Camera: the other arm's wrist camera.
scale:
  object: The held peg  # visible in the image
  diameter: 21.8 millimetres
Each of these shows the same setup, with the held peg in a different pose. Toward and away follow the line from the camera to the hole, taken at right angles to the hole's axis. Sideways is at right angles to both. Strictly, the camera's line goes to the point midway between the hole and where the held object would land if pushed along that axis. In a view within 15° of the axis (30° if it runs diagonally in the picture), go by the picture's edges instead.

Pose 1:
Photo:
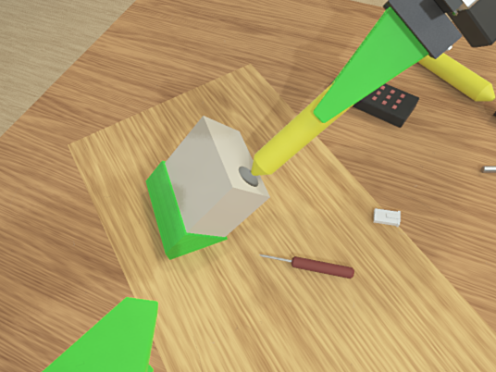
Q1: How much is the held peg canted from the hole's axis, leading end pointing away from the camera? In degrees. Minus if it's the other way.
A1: -2

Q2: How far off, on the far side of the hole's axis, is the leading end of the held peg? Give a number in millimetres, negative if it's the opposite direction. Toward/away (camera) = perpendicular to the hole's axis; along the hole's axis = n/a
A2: 5

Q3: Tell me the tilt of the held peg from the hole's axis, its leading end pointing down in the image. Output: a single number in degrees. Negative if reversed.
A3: -2

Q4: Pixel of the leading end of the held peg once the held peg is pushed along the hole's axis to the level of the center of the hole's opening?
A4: (251, 175)

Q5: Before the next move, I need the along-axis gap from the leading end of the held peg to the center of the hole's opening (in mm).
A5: 2 mm

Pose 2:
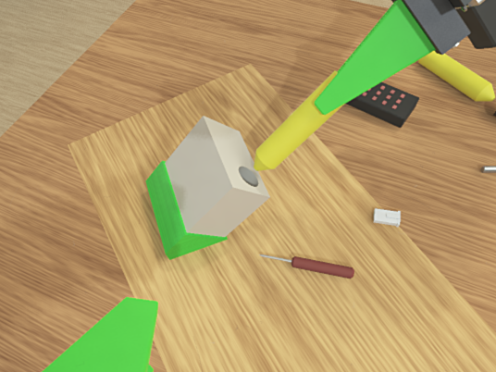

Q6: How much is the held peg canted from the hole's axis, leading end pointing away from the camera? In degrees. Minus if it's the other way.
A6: 0

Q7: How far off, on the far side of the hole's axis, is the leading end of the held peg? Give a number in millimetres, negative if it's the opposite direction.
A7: 5

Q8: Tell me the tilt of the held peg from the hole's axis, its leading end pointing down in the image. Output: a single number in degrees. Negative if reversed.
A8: 0

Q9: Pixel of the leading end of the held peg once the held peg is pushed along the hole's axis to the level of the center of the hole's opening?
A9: (250, 174)

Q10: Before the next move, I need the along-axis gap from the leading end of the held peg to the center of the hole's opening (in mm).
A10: 7 mm

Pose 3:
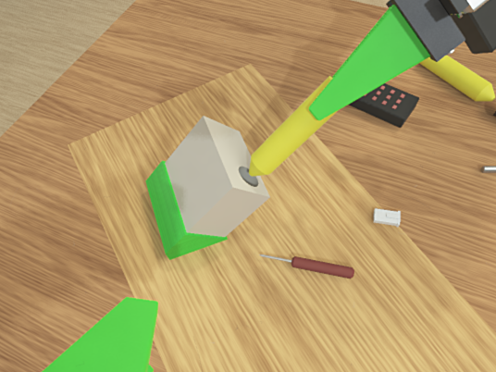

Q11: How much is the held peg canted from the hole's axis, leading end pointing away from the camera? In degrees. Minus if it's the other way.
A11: 0

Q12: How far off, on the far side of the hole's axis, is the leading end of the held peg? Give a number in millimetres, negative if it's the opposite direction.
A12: 0

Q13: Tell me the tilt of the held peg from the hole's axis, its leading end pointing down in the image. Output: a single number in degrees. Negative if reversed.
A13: 0

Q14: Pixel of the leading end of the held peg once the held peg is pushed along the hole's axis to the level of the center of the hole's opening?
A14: (248, 176)

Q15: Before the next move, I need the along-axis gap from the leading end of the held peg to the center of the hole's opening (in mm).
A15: 3 mm

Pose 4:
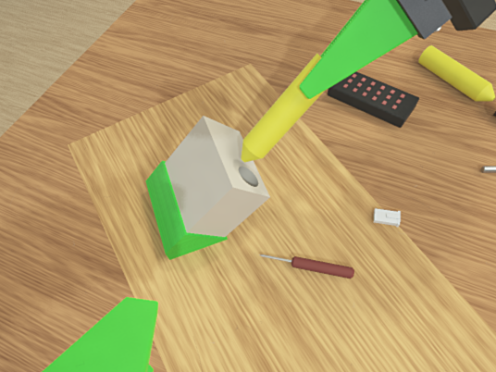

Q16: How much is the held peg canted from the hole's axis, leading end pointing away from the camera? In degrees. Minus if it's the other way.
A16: -6

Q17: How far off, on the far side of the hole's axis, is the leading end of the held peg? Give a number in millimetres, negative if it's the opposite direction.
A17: 0

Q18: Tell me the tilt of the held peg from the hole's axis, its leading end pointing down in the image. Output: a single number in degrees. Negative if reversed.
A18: 3

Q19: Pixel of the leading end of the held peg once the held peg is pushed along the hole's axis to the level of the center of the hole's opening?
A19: (237, 165)

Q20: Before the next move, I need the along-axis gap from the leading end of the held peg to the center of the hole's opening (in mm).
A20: 7 mm

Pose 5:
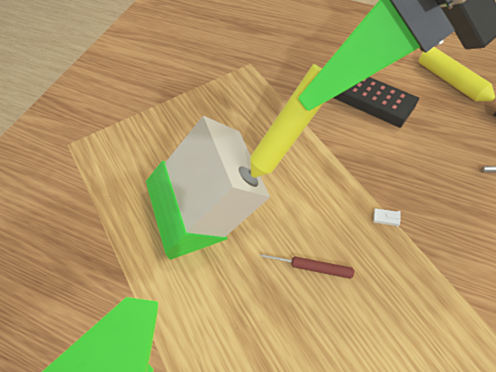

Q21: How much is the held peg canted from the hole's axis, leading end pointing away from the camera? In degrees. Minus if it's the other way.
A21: 1

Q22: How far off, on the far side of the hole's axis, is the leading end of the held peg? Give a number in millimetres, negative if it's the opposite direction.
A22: 0

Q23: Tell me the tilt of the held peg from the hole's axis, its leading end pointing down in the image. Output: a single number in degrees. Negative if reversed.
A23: 10

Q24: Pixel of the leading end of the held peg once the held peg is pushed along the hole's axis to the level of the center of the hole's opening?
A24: (250, 178)

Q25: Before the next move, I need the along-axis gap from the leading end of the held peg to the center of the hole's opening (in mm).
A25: 4 mm

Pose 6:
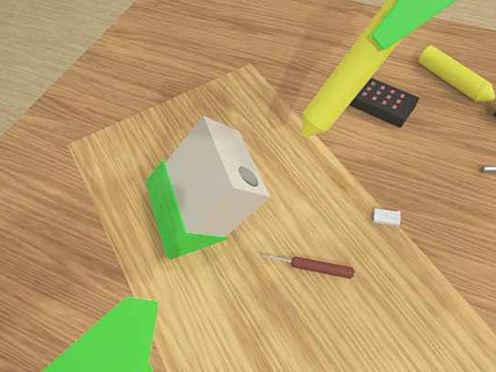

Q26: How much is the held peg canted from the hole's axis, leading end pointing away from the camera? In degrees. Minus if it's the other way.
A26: 2

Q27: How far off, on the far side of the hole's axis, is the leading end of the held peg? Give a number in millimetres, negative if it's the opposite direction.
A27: -8

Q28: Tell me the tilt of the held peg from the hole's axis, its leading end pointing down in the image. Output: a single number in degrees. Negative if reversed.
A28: 9

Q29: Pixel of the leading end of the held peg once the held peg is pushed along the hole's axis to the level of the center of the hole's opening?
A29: (251, 185)

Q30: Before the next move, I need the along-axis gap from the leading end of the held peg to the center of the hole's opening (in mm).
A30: 61 mm

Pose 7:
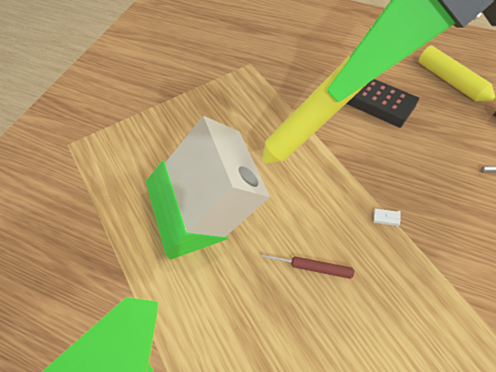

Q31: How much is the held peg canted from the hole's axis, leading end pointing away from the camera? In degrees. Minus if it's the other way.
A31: 0

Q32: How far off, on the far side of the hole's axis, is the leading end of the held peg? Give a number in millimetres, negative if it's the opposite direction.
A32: 0

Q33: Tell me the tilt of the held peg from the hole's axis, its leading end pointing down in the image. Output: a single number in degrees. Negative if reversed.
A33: 0

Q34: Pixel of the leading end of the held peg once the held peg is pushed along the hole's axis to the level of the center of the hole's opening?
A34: (248, 176)

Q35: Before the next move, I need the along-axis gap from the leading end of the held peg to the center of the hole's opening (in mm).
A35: 20 mm

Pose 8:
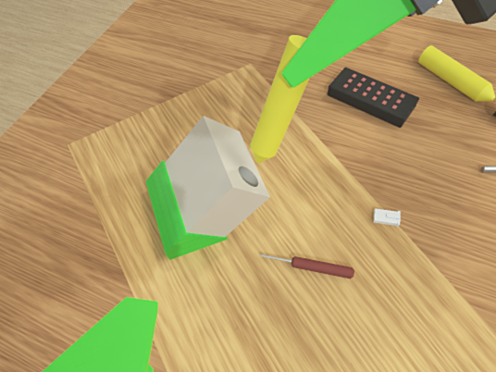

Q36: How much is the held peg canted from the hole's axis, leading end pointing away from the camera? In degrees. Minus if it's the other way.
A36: 16

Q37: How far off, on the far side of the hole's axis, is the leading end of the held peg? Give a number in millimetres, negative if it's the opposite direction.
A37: 0

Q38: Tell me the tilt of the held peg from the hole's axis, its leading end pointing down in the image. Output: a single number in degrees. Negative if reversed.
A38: 19

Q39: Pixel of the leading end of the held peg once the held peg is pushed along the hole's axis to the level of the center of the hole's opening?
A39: (245, 173)

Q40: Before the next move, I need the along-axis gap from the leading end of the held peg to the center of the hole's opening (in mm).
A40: 16 mm
